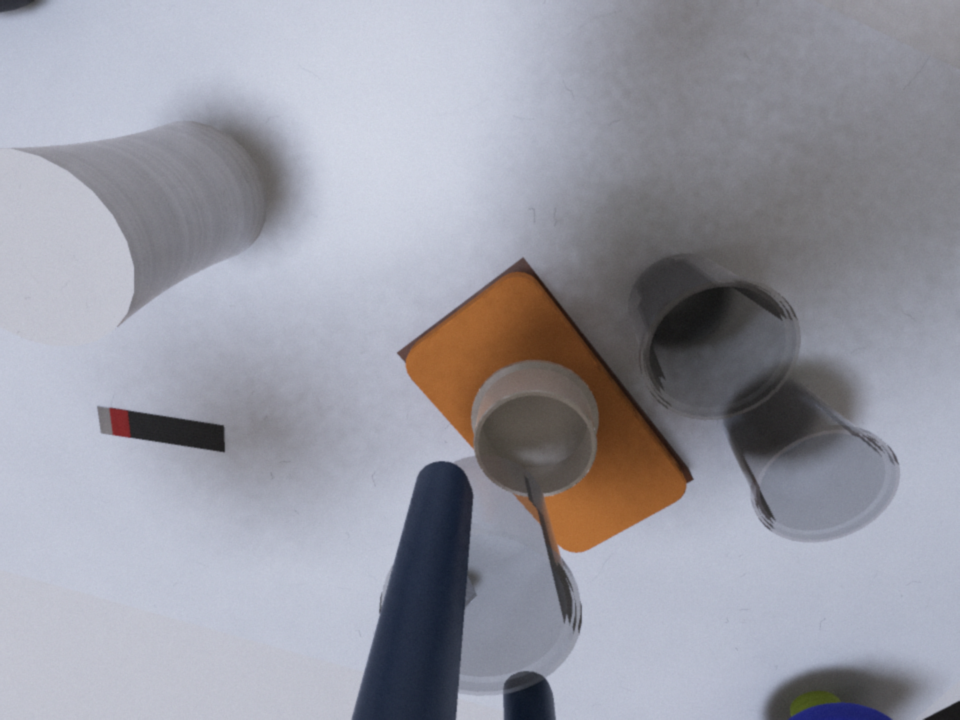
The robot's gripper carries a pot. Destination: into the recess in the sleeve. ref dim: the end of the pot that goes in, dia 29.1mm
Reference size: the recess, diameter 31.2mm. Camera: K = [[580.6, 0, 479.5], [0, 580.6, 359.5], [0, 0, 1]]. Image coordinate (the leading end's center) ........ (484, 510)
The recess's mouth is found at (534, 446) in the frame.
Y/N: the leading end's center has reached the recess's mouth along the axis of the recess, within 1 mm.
no
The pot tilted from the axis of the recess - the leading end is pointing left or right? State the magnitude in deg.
left, 3°
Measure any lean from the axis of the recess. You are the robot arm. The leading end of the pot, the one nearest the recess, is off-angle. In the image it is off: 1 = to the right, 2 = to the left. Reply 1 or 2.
2
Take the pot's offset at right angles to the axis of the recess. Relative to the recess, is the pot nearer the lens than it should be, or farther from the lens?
Farther
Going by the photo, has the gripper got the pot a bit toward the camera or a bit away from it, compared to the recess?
A bit away from the camera, 3.3 mm.
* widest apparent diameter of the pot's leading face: 122 px
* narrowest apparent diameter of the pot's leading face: 106 px
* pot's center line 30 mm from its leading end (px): (481, 597)
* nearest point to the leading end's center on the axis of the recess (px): (535, 502)
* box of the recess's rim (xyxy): [478, 395, 591, 494]
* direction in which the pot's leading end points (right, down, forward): [0.03, -0.30, 0.95]
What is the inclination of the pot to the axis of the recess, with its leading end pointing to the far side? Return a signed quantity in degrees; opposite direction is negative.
+5
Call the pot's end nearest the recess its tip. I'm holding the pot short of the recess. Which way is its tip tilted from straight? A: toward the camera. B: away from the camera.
B
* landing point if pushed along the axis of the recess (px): (491, 454)
